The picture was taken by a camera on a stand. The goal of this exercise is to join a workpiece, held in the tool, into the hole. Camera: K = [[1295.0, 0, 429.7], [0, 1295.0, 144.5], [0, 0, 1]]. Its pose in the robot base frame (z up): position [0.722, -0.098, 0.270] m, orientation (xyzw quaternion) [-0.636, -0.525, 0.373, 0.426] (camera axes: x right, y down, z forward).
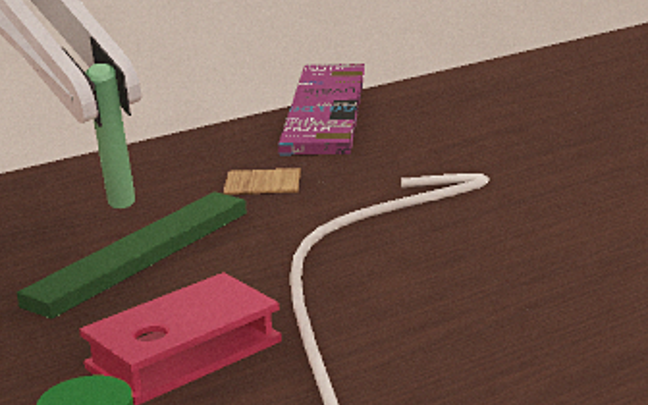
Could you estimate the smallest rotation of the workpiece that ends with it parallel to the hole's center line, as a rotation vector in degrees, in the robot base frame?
[0, -20, 0]

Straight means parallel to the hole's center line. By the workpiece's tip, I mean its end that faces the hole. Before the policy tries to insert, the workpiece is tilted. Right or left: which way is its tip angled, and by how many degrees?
Right, 2 degrees

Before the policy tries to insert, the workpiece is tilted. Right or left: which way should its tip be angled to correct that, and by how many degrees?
Left, 2 degrees

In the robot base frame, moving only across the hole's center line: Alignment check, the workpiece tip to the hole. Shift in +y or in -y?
+y

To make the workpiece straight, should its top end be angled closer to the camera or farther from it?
It should be angled farther from the camera.

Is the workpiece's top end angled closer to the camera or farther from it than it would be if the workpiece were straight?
It's angled closer to the camera.

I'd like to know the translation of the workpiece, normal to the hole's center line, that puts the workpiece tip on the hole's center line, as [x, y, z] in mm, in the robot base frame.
[4.5, 5.3, 0.0]

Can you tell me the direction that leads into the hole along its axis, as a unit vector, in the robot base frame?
[0.00, 0.00, -1.00]

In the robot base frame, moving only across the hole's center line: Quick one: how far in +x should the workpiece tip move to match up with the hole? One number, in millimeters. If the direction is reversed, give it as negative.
4.5

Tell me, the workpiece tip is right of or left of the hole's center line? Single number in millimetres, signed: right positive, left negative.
-4.9
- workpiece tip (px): [121, 202]
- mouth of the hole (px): [150, 331]
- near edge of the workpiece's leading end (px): [122, 208]
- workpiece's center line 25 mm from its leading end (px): [113, 153]
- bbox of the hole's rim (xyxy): [134, 323, 167, 339]
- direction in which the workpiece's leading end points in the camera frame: [-0.03, 0.75, 0.66]
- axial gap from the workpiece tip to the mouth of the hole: 54.8 mm
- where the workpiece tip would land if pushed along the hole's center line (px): [137, 327]
